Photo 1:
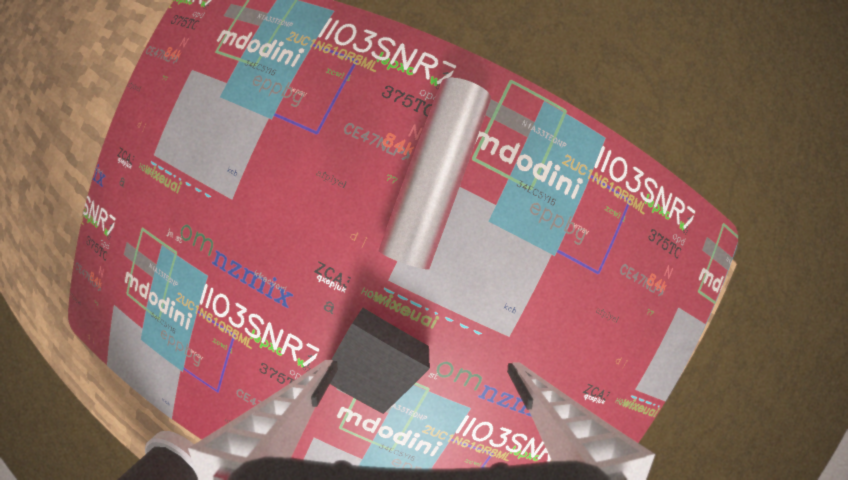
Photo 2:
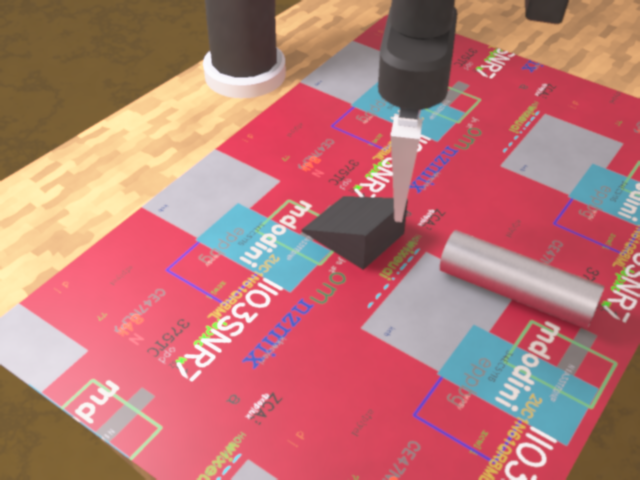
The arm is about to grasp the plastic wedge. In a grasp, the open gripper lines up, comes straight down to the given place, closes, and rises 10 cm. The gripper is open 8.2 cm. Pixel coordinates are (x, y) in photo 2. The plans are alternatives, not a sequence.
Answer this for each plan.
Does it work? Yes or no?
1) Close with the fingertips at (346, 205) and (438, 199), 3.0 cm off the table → No
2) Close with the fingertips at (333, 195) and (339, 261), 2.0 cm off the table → No
